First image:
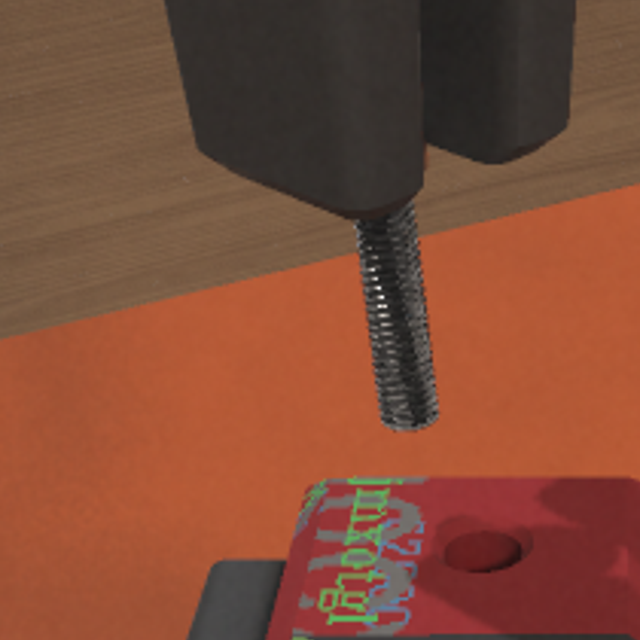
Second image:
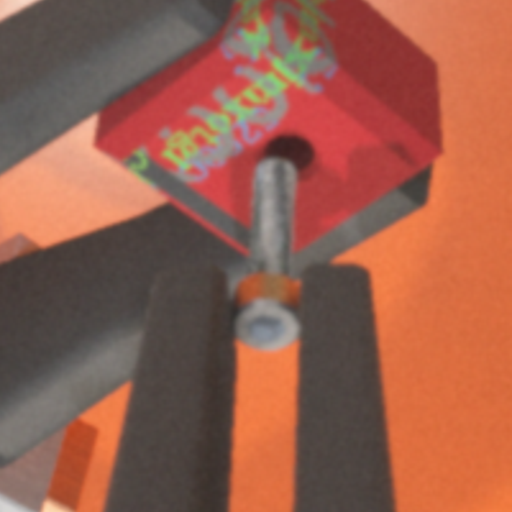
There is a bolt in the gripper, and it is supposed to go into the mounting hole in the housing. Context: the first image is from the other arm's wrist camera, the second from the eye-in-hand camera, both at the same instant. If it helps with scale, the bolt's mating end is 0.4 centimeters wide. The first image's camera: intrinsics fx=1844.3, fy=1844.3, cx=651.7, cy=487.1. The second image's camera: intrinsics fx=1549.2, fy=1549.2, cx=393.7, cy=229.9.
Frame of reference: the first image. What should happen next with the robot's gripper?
Swing the bolt's tail end 3° right and 3° toward the camera, pivoting on its tip. Shift the bolt 4.2 mm right and 3.5 mm toward the camera. Then push it straight in.
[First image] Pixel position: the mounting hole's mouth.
[482, 543]
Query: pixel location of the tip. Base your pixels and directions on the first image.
[410, 418]
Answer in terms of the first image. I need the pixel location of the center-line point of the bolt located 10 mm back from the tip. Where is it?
[392, 279]
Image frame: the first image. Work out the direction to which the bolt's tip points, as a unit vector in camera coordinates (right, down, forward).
[0.05, 0.87, 0.50]
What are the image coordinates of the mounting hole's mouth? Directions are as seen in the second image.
[288, 158]
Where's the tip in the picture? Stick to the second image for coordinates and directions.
[275, 173]
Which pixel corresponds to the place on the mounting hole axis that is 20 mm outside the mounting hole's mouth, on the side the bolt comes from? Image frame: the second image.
[283, 303]
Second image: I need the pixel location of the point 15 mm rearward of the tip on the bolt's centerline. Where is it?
[269, 279]
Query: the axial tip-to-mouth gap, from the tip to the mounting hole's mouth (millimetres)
8.0 mm
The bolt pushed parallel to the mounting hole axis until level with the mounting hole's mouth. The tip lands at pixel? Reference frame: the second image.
[277, 118]
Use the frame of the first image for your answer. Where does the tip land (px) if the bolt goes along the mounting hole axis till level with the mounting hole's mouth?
[417, 519]
